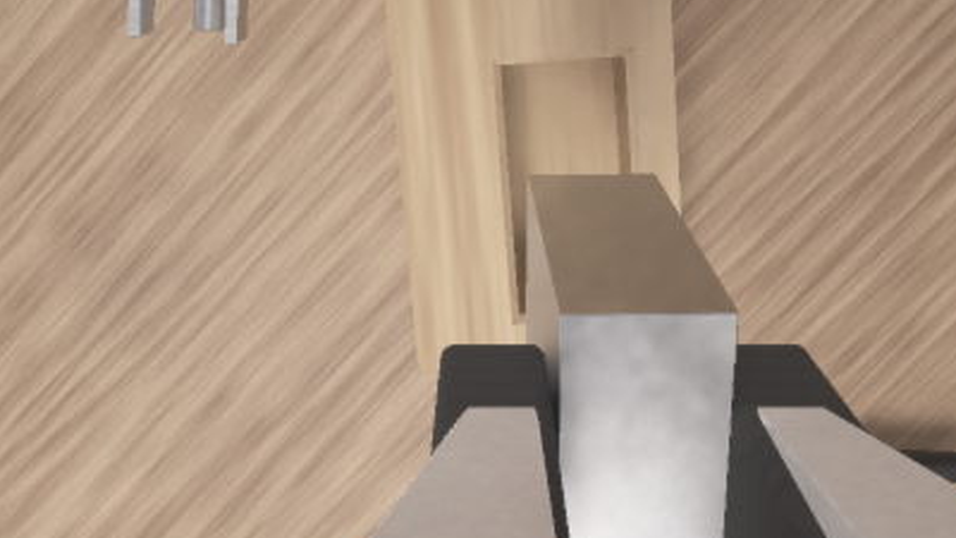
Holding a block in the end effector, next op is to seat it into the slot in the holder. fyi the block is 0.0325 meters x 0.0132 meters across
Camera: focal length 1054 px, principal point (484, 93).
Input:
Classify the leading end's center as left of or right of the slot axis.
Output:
Left
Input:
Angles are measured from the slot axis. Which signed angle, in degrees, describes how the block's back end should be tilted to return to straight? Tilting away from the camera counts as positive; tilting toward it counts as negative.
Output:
-5°
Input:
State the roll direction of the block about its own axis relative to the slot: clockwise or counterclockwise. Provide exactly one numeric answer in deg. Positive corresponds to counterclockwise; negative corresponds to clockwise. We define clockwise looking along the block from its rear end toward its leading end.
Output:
-4
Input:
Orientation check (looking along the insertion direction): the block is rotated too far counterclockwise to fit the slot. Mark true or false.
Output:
False
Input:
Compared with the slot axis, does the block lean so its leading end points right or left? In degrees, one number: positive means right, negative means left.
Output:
-1
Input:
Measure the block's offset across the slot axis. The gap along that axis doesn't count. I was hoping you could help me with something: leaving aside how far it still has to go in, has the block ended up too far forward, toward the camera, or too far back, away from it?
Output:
back
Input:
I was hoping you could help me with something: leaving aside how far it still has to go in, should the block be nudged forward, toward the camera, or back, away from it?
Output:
forward
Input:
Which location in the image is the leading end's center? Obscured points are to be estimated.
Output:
(587, 318)
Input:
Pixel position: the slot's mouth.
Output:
(571, 189)
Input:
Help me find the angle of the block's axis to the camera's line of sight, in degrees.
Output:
27
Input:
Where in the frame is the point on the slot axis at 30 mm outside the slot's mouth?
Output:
(593, 256)
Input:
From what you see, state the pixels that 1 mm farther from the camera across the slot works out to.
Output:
6.8
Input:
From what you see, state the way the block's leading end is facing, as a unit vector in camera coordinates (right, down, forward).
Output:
[-0.03, -0.24, 0.97]
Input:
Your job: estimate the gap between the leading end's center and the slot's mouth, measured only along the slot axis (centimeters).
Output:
3.8
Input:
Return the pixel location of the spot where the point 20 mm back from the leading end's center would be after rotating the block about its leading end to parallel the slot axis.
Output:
(609, 403)
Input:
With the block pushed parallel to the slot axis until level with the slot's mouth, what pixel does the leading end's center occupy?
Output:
(561, 218)
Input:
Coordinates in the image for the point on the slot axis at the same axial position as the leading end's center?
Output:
(601, 281)
